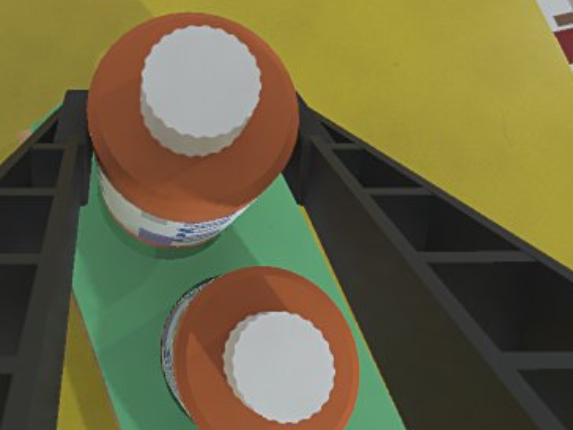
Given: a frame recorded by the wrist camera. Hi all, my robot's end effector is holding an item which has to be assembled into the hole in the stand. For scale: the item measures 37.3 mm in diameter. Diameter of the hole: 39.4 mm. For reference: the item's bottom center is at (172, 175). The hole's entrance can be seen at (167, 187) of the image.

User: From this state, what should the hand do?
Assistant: It's lined up and straight, so slide it straight in.

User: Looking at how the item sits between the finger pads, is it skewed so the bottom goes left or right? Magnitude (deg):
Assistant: 0.7° right
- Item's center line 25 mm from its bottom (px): (179, 152)
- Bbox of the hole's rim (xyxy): [97, 120, 237, 259]
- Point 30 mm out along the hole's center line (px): (175, 162)
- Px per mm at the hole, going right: 3.6

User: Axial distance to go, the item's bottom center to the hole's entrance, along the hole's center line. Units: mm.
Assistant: Can't tell exactly when looking along the axis: roughly 7 to 26 mm. A side view would settle it.
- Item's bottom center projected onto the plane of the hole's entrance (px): (168, 186)
